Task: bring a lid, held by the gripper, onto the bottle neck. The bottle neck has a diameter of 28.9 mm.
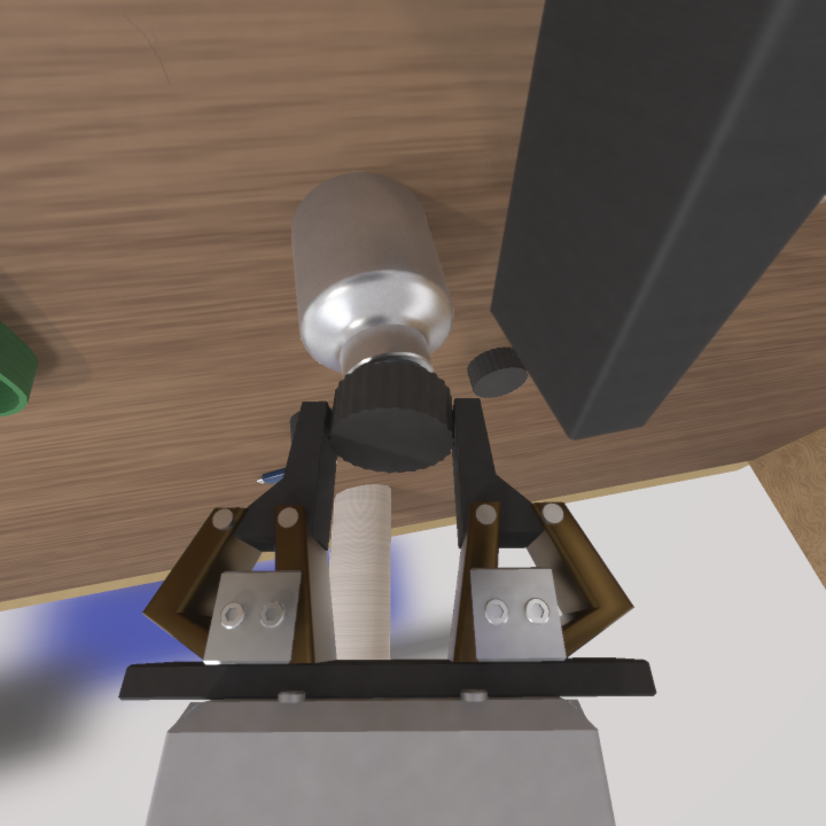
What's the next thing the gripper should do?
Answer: Swing the lid's rear end 10.6 deg right and 8.7 deg away from the camera, pivoting on its leading end. Move the lid 3.1 mm away from the camera. Then push it straight on.

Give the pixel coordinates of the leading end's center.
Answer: [393, 401]

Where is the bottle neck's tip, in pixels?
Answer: [389, 381]

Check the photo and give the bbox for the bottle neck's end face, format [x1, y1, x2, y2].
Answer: [345, 354, 431, 403]

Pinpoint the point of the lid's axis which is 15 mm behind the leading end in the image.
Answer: [391, 443]

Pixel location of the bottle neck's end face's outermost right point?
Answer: [431, 372]

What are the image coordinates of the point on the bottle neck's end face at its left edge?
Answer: [346, 389]

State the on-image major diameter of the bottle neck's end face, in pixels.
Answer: 87 px

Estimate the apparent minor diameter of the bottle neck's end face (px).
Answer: 46 px

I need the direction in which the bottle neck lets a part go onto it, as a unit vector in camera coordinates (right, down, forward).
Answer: [-0.19, -0.87, 0.45]

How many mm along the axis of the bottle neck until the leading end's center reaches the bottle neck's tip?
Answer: 9.1 mm

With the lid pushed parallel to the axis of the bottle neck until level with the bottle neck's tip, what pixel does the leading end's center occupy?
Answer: [388, 376]
